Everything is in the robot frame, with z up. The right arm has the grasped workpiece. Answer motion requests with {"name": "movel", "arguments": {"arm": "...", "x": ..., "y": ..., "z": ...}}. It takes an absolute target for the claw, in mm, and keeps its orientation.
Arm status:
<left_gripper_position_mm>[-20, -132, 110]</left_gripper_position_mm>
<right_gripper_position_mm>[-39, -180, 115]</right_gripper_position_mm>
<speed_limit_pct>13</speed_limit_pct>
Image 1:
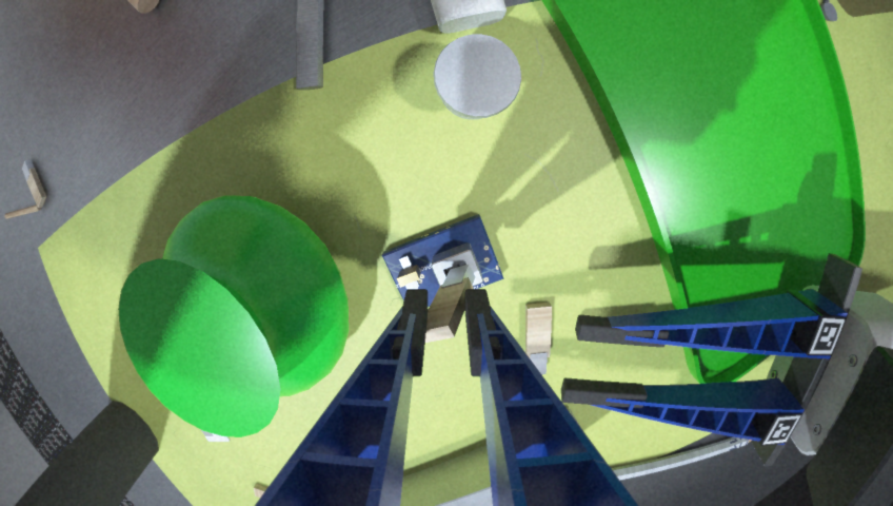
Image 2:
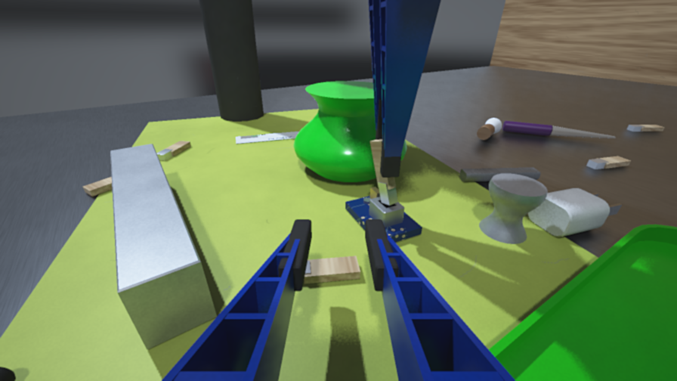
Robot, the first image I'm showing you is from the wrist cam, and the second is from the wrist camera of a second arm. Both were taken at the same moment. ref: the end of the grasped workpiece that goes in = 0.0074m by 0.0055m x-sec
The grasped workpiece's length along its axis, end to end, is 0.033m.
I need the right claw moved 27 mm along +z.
{"name": "movel", "arguments": {"arm": "right", "x": -39, "y": -180, "z": 142}}

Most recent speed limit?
13%
